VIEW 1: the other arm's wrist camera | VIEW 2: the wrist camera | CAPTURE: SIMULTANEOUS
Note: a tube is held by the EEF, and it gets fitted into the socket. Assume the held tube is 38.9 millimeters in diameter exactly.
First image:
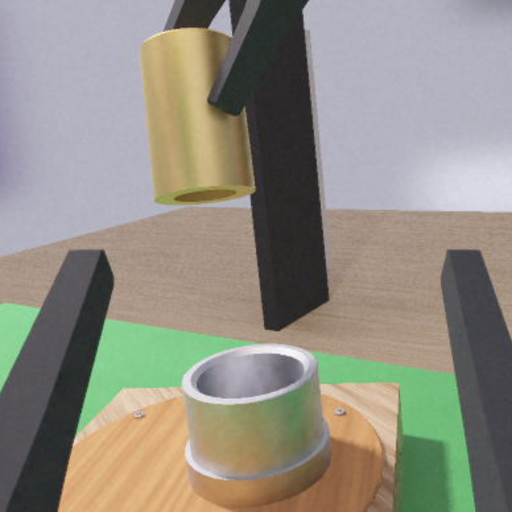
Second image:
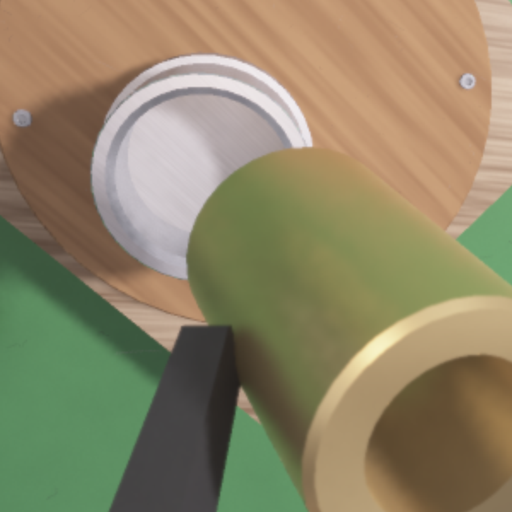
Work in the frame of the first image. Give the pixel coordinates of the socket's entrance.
(250, 370)
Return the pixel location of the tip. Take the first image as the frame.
(205, 195)
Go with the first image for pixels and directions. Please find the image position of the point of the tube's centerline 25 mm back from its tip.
(198, 134)
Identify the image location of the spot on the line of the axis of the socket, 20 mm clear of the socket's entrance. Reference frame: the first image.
(244, 320)
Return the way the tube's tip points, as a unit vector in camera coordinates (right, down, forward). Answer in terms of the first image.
[0.14, 0.98, -0.15]
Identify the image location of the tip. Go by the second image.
(298, 251)
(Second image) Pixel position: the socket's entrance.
(204, 180)
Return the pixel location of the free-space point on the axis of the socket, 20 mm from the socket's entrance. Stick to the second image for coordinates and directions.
(200, 199)
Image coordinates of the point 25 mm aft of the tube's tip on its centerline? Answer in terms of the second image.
(349, 313)
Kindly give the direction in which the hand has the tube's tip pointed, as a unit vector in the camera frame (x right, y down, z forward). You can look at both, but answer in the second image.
[-0.48, -0.38, 0.79]
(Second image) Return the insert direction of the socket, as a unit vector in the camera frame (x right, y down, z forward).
[-0.24, -0.27, 0.93]
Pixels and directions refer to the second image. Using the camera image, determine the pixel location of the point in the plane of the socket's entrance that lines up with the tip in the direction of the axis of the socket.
(284, 176)
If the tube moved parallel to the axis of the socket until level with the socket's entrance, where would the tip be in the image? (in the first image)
(225, 357)
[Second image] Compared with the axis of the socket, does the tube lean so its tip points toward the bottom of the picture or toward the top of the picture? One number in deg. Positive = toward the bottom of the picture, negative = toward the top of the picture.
-8
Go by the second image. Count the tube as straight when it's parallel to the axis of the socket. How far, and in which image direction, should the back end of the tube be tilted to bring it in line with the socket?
15° to the left
